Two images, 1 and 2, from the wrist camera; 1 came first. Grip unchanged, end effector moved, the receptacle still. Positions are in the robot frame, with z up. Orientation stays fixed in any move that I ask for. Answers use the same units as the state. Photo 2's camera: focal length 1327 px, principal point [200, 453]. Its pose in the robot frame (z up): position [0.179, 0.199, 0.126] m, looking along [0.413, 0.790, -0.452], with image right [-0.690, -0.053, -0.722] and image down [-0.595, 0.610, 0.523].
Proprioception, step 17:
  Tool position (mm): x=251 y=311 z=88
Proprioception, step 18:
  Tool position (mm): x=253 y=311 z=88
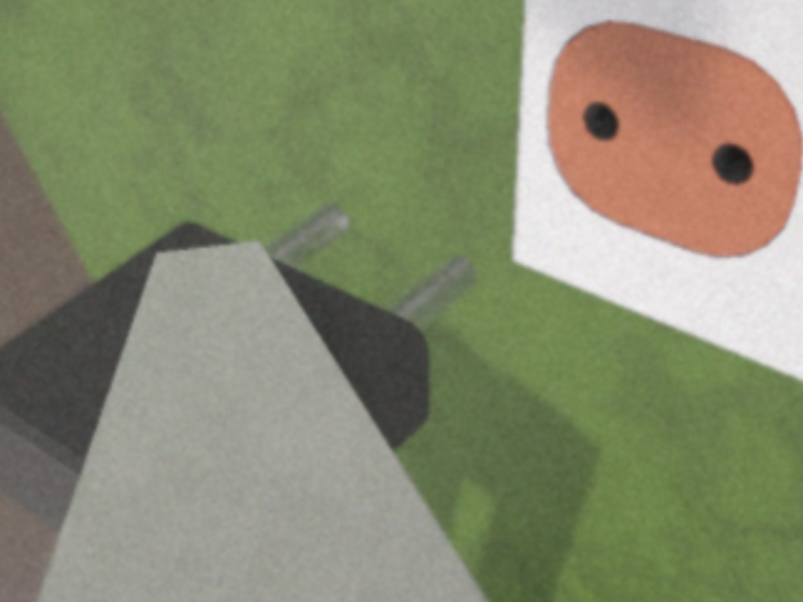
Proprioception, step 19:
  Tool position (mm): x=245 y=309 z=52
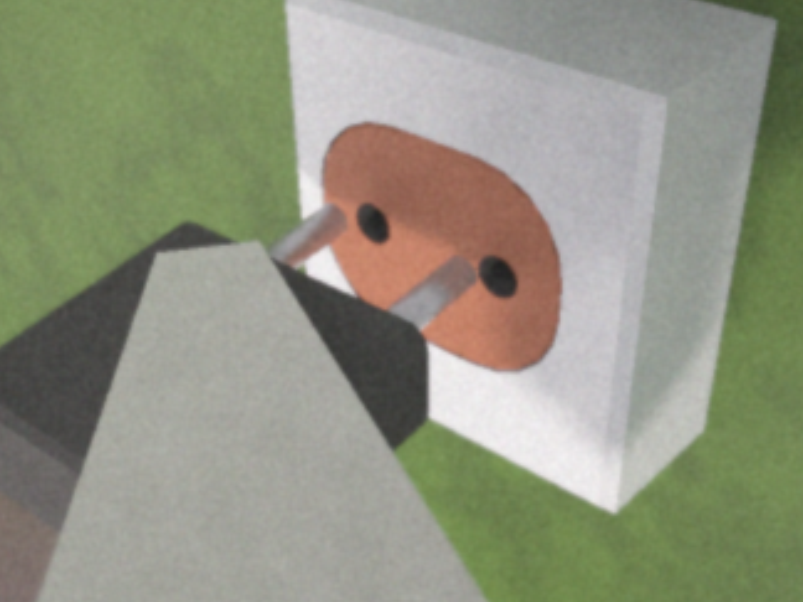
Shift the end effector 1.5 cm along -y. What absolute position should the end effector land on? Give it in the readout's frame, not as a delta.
x=245 y=294 z=52
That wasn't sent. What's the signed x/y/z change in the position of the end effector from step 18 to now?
x=-8 y=-2 z=-36
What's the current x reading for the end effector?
245
